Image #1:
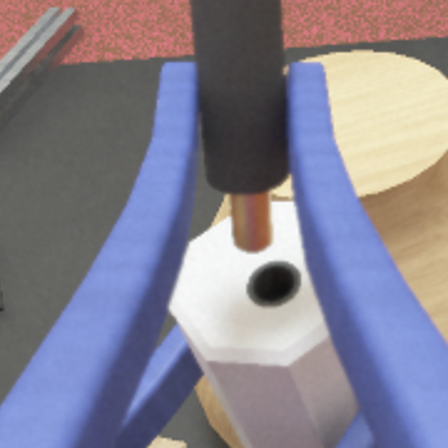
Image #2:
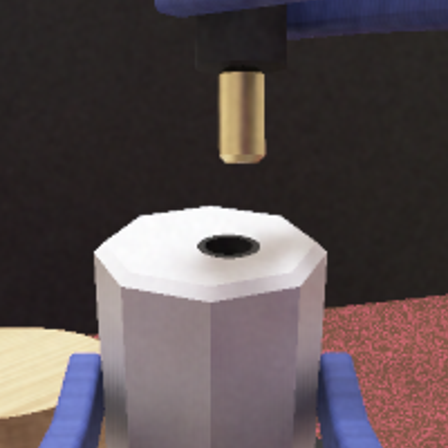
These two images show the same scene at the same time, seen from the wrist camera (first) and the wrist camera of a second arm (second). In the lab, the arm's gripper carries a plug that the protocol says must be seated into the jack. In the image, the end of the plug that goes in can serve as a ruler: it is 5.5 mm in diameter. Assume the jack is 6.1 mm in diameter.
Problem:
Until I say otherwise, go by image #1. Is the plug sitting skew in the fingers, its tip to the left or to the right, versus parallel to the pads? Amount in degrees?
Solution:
4° right
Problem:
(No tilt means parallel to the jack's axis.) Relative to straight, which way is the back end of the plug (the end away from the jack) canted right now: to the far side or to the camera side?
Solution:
Far side
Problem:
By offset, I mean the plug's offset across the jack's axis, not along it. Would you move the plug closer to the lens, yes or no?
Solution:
No
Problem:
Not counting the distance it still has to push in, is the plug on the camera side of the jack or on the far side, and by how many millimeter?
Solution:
On the camera side, 2.2 mm.
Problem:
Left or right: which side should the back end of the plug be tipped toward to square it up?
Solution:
Left
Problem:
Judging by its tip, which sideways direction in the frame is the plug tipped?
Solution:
Left
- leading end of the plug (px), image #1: [253, 245]
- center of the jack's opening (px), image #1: [273, 283]
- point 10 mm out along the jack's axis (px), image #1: [255, 239]
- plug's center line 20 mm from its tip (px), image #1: [243, 109]
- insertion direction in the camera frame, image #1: [0.26, 0.74, 0.62]
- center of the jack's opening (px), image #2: [228, 246]
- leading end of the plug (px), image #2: [242, 162]
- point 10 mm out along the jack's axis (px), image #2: [229, 169]
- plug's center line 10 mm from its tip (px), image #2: [241, 76]
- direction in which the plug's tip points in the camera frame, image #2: [0.01, 0.99, 0.13]
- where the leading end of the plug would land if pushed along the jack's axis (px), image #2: [240, 251]
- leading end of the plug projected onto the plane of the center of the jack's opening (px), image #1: [275, 296]
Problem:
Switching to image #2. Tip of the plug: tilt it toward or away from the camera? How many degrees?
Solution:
Away, 20°
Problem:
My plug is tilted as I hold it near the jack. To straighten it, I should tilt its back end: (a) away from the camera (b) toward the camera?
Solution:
b
